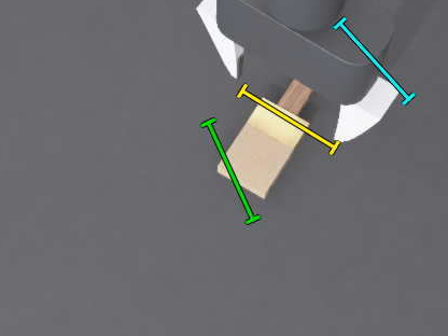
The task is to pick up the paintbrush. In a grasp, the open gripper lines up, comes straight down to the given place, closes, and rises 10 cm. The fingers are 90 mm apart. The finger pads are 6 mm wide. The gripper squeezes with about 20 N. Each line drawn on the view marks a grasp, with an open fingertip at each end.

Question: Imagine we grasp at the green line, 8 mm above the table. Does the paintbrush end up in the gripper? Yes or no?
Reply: No
